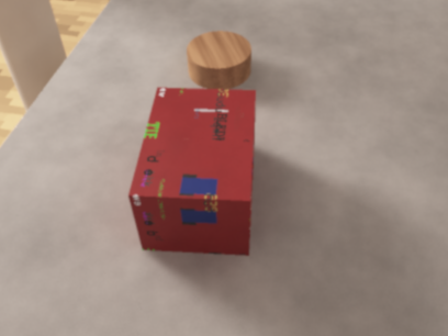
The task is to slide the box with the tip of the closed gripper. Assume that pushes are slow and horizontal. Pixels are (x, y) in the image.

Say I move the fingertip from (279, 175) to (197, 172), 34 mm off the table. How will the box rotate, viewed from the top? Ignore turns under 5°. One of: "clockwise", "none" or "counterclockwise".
clockwise
